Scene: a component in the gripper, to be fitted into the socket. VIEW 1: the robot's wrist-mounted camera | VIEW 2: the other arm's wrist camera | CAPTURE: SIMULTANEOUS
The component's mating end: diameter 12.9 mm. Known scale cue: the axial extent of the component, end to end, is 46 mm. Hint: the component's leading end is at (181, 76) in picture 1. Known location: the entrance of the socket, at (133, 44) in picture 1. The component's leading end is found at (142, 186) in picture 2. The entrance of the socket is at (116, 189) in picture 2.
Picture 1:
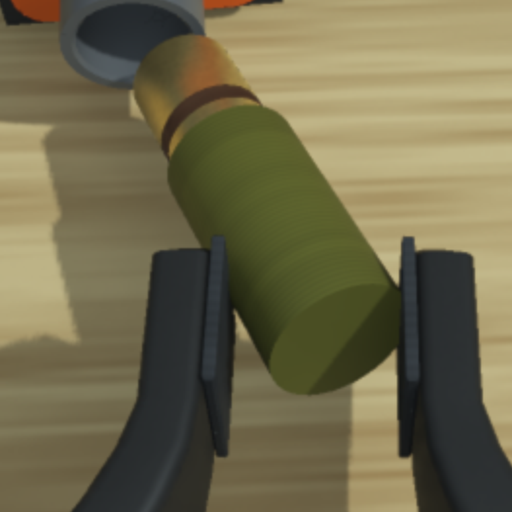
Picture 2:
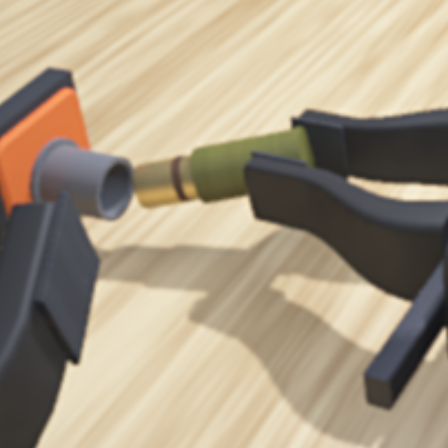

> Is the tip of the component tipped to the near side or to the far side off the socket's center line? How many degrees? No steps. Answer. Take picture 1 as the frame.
far side, 14°
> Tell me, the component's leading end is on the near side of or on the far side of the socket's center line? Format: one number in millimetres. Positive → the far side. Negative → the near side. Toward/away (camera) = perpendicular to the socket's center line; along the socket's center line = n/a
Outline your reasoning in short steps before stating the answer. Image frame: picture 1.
Picture 1: tip at (181, 76), socket at (133, 44)
Picture 2: tip at (142, 186), socket at (116, 189)
Let g be the gap along the axis, d the offset away from picture 1's camera, and s the offset to the right in picture 1
s ≈ 5.6 mm
In picture 1 it looks 3.9 mm out along the axis: 0.76 g + 0.64 d - 0.01 s = 3.9
In picture 2 it looks -2.0 mm across the axis (down is positive): 0.82 d - 0.57 s = -2.0
Solving: g = 4.0 mm, d = 1.5 mm
Answer: 1.5
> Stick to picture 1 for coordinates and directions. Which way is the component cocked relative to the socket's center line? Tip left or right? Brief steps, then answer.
Tip at (181, 76)
30 mm back along its center line: (277, 235)
If it were straight, that would be at (193, 288)
The difference has a component of 83.6 px right
At about 9.12 px/mm, that's 83.6 / 9.12 = 9.2 mm
Its back end leans asin(9.2 / 30) = 18° that way, so its tip points left
Answer: left
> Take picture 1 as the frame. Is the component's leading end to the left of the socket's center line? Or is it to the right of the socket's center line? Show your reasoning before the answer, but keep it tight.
Tip at (181, 76), socket at (133, 44)
Gap along the axis ≈ 4.0 mm
Pushed straight in, it lands at (179, 51)
Its miss has a component of 45.4 px right
Scale that way ≈ 8.14 px/mm
Offset = 45.4 / 8.14 = 5.6 mm
Answer: right
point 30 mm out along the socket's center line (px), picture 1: (141, 253)
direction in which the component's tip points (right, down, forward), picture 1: [-0.44, -0.65, 0.62]
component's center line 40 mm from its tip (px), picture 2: (283, 160)
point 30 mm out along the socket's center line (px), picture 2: (217, 209)
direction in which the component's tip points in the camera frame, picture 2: [-0.98, 0.18, 0.12]
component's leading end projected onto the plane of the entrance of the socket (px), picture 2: (129, 184)
